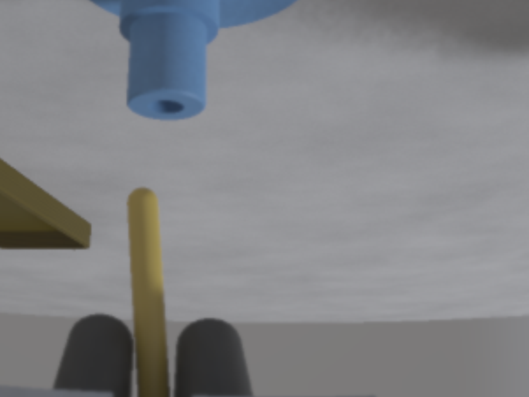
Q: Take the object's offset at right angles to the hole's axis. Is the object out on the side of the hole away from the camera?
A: Yes

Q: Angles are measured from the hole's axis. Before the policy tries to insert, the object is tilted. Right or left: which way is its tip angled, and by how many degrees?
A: Left, 6 degrees

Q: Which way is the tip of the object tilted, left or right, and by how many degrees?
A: Left, 6 degrees

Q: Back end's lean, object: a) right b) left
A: a

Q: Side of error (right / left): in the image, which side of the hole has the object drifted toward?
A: Left

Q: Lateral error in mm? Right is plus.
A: -3.5 mm
